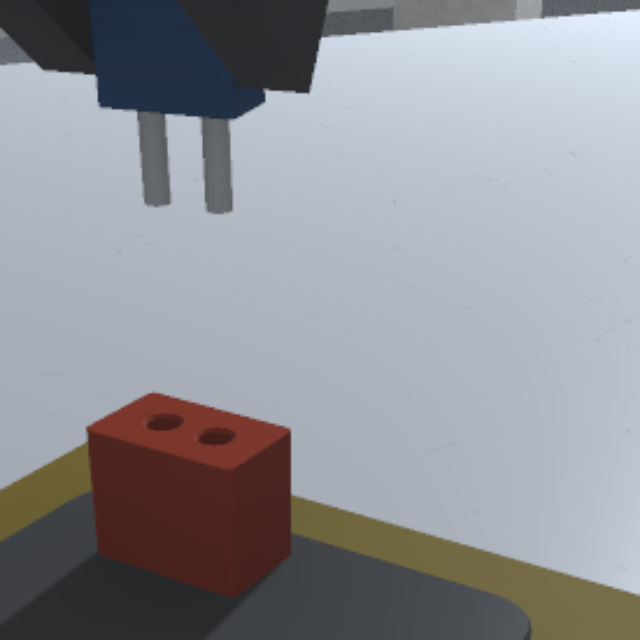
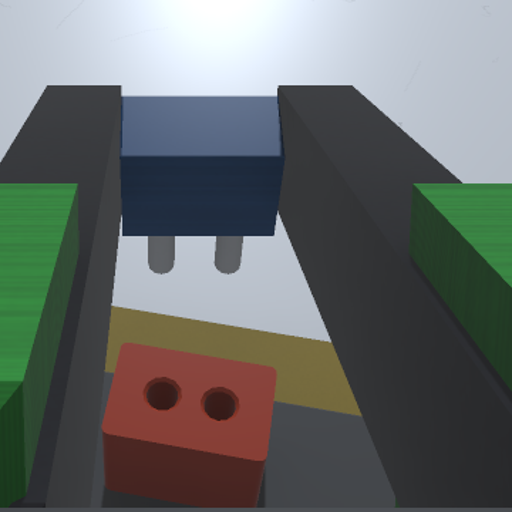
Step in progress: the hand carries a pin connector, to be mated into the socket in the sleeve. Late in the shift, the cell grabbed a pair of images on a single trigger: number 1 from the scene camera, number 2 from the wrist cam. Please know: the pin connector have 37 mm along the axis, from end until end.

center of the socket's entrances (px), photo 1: [188, 429]
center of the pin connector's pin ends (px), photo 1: [188, 206]
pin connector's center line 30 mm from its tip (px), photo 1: [177, 21]
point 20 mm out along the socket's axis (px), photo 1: [184, 326]
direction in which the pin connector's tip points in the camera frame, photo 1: [-0.01, 0.82, 0.57]
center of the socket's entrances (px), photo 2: [191, 399]
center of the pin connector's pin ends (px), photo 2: [194, 263]
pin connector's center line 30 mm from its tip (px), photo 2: [199, 155]
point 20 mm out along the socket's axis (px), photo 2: [195, 348]
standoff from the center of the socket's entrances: 39.9 mm
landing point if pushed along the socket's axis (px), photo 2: [186, 374]
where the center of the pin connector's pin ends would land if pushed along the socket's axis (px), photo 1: [197, 417]
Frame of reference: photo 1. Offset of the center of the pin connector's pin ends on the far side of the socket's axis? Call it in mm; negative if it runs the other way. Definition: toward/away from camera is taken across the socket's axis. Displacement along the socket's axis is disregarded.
5.5
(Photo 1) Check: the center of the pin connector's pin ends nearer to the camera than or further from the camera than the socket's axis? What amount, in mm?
further, 5.5 mm
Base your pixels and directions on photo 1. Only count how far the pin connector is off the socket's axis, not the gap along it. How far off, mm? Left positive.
-1.7 mm
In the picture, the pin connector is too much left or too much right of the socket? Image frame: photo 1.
Too much right
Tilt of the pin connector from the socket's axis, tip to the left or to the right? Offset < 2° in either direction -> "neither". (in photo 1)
neither
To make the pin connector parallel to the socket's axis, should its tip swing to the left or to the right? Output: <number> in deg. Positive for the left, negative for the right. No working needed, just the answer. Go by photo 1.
1
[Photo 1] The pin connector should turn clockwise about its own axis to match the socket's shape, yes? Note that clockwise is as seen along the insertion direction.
yes
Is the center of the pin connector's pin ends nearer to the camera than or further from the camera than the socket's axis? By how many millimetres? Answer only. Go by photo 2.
further, 5.5 mm
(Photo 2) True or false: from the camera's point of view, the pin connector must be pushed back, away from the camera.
False
